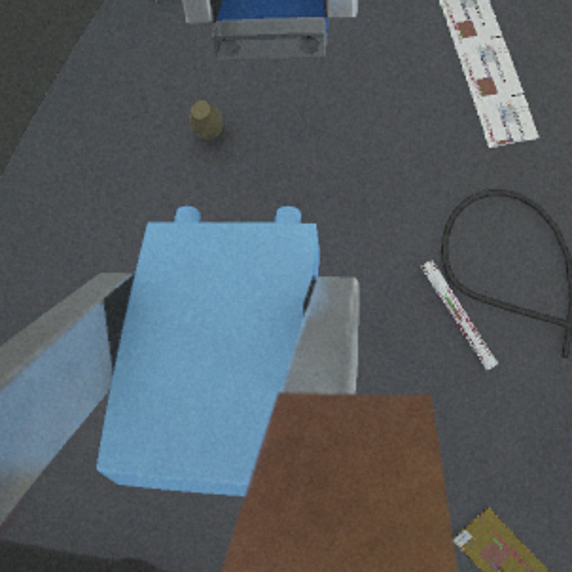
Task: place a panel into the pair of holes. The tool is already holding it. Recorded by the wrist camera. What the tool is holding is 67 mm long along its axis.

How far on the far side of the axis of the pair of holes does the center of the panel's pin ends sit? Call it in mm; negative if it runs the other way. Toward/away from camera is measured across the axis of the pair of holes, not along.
0.0
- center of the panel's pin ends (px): (238, 211)
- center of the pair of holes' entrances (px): (268, 46)
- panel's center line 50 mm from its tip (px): (209, 407)
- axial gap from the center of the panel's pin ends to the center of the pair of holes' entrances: 64.1 mm
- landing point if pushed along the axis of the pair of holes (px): (268, 46)
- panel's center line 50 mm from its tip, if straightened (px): (209, 407)
